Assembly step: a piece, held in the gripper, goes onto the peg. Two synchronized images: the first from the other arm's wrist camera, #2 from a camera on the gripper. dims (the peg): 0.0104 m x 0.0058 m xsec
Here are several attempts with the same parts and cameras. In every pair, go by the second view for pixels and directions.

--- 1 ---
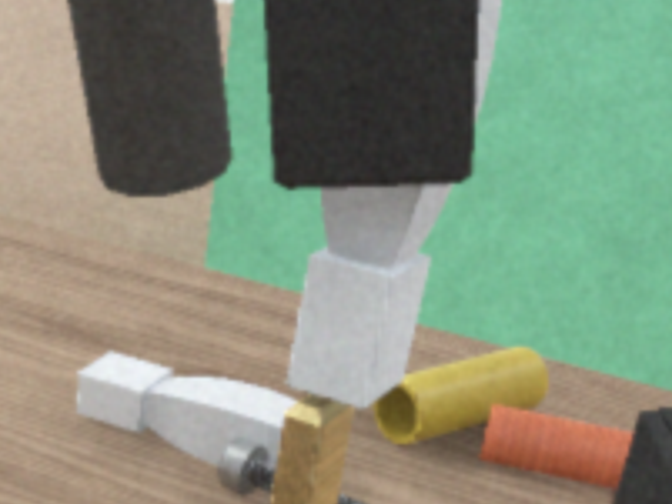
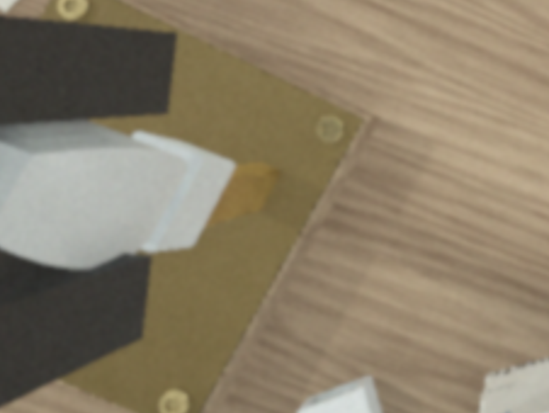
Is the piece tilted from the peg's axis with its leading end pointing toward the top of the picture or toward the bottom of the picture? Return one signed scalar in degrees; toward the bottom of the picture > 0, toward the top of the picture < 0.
5

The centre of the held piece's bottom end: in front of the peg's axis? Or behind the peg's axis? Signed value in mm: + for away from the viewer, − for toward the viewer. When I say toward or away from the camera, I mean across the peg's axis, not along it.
-3.1

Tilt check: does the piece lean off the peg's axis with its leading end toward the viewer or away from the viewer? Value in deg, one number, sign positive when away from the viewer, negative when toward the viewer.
3

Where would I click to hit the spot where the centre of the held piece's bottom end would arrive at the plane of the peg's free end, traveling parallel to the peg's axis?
(187, 192)

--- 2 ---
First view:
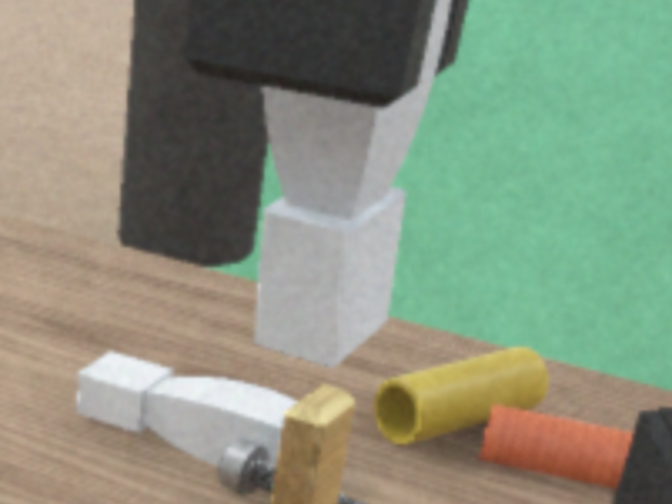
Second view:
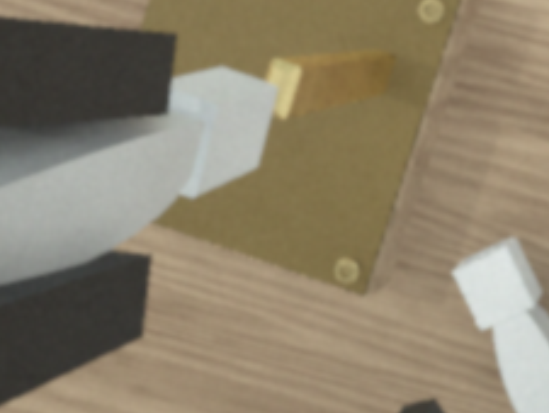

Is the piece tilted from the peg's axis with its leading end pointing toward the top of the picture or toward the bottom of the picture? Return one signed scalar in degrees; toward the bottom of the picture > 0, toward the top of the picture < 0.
-5

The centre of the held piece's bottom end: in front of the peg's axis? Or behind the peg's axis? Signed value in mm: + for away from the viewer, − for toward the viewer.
1.8

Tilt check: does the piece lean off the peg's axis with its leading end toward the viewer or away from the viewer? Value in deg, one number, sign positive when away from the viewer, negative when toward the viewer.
-3

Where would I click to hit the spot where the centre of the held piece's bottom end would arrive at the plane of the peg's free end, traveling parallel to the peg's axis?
(269, 111)

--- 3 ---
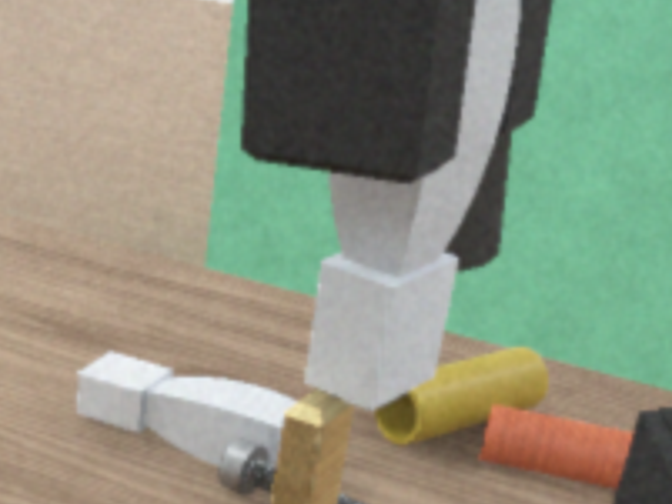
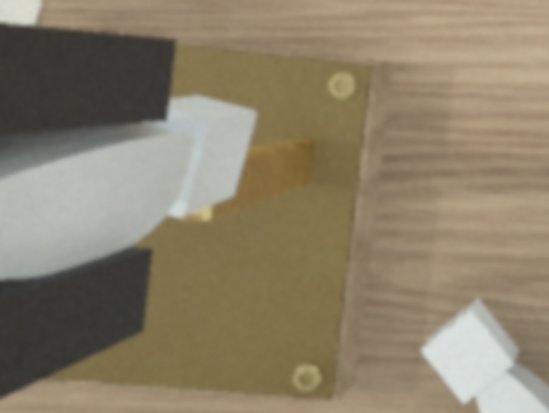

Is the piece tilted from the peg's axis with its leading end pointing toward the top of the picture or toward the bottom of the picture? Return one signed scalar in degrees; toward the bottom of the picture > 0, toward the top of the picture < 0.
-2

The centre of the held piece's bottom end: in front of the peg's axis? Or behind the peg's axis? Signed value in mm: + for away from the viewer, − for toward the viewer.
-5.5

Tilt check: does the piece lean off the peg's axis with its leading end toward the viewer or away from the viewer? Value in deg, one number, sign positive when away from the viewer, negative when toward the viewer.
-1

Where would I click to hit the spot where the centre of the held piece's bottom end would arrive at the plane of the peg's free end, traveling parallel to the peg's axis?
(216, 146)
